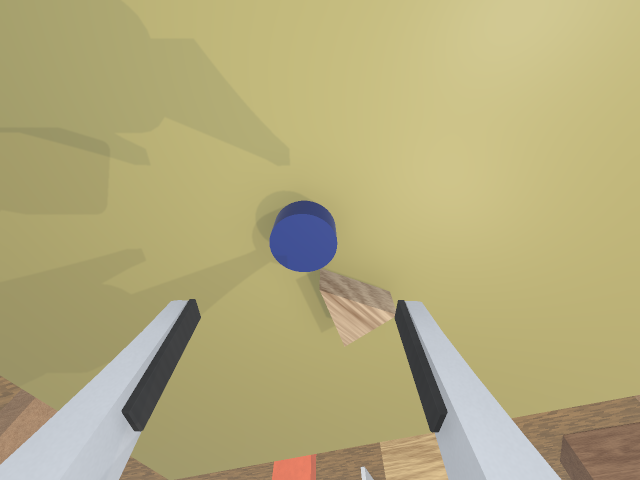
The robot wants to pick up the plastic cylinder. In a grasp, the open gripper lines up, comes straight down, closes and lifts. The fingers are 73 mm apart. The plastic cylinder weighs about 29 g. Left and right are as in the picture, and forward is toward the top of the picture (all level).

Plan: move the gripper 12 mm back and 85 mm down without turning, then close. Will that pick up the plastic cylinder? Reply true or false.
true

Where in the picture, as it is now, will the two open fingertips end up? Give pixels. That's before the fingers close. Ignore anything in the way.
(253, 229) and (362, 230)

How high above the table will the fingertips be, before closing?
10 mm

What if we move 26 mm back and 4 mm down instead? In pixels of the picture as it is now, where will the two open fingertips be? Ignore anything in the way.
(216, 345) and (385, 346)

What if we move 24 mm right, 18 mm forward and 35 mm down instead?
(274, 221) and (436, 222)
